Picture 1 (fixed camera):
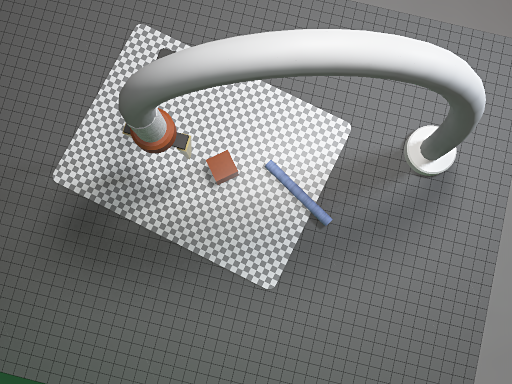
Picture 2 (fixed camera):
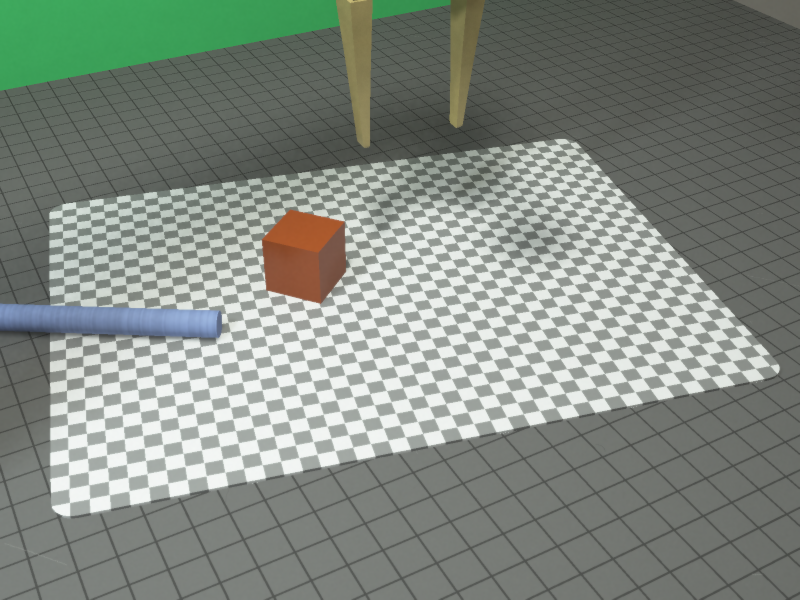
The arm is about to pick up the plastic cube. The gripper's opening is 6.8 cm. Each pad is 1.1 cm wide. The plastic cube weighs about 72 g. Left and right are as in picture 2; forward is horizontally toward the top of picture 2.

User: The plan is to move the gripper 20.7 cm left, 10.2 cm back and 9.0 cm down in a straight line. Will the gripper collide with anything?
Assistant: Yes
